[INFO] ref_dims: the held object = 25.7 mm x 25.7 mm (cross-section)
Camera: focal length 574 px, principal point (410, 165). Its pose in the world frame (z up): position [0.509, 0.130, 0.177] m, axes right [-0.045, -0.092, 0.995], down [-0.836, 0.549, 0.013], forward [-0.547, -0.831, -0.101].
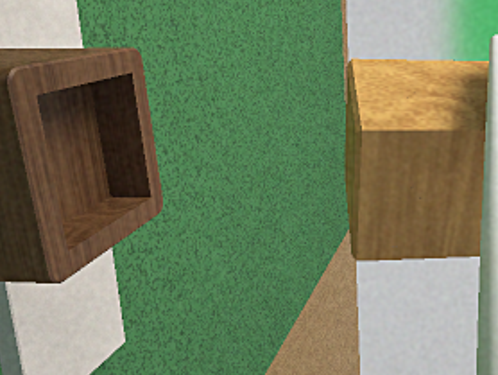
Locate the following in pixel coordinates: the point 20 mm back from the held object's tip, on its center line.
(460, 155)
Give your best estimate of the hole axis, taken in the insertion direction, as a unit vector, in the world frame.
[0.00, 0.00, -1.00]
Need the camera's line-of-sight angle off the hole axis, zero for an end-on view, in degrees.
56 deg
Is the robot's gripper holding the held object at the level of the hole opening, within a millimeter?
No
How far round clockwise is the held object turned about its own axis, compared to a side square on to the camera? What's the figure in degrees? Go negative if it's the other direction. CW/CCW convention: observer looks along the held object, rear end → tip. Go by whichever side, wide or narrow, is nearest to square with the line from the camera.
-33
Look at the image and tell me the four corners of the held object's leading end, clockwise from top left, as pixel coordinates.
(347, 64), (355, 132), (351, 254), (344, 174)
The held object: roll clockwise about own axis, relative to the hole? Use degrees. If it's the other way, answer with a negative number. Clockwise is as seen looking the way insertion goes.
-17
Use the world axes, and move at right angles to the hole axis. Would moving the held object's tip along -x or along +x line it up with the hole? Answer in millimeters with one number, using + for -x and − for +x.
0
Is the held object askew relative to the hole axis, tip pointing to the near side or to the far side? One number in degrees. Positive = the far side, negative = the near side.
-15
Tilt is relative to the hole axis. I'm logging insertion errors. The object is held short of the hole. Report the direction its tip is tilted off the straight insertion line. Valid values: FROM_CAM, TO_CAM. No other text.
TO_CAM
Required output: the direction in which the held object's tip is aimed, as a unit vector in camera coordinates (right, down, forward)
[-0.99, 0.01, -0.17]
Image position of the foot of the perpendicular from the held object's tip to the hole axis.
(349, 157)
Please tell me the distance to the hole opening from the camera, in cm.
12.0 cm
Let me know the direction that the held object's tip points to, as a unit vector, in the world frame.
[0.12, 0.23, -0.96]
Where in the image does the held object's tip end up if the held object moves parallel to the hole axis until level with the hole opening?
(102, 153)
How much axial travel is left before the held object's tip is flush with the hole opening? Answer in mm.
46 mm
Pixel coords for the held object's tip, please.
(349, 156)
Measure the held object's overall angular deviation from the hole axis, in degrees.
15 deg
